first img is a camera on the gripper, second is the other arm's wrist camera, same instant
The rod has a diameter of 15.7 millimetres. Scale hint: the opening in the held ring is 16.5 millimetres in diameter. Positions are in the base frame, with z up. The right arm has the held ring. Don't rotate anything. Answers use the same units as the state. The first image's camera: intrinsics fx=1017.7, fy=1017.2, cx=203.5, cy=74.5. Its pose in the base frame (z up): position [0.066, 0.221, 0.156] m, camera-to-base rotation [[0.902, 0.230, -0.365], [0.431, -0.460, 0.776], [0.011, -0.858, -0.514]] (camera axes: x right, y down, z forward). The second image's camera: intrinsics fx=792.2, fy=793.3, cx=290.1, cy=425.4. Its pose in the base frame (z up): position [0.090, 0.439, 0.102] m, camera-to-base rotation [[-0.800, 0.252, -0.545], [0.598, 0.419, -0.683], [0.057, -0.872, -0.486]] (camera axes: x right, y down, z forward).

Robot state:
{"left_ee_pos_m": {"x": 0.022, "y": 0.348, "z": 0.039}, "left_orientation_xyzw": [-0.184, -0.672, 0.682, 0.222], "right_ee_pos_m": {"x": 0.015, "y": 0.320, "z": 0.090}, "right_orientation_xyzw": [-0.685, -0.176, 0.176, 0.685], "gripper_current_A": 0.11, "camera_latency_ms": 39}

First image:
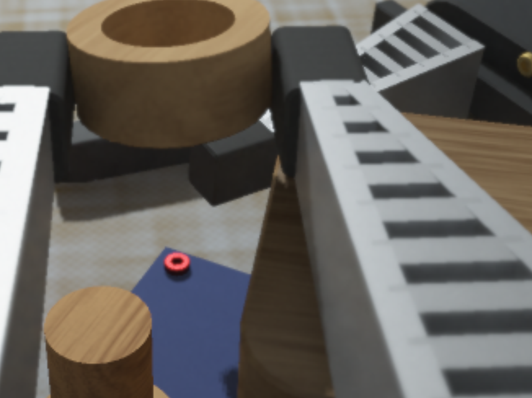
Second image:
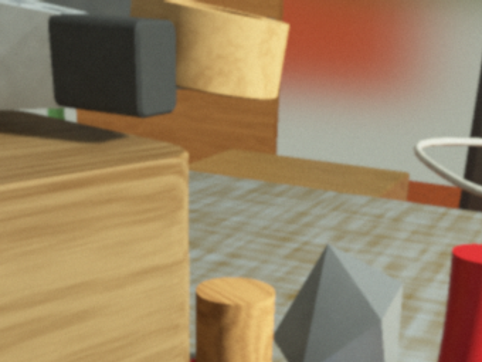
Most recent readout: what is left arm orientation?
[-0.184, -0.672, 0.682, 0.222]

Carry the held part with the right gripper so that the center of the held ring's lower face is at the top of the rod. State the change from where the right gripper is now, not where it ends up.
{"x": -0.010, "y": -0.004, "z": -0.039}
